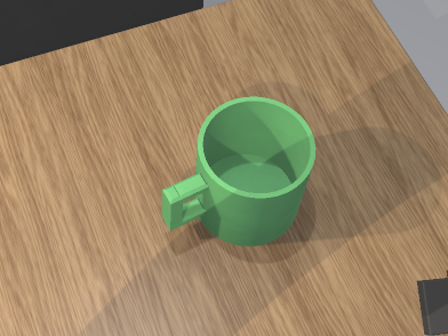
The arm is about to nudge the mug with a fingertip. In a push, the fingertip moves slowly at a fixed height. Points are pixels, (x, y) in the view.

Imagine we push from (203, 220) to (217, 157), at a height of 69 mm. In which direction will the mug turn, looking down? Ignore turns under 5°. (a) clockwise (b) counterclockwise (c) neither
a
